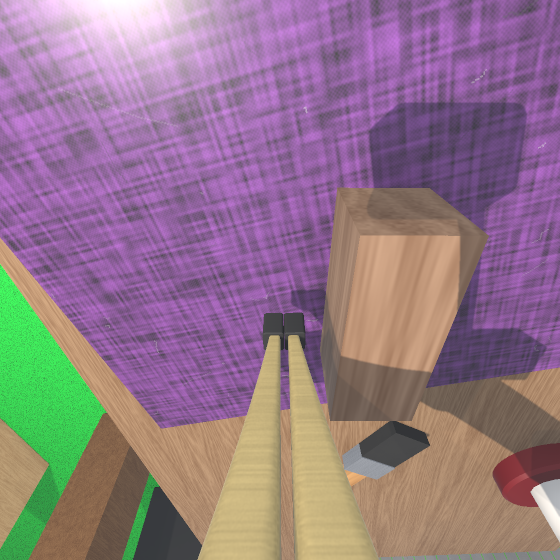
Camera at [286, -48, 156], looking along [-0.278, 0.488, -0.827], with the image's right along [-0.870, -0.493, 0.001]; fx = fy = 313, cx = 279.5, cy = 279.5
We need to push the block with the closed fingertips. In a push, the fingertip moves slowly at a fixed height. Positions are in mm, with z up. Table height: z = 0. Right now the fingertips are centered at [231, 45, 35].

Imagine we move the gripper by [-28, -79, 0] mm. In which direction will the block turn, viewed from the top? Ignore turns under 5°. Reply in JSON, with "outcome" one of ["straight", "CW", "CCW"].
{"outcome": "CW"}
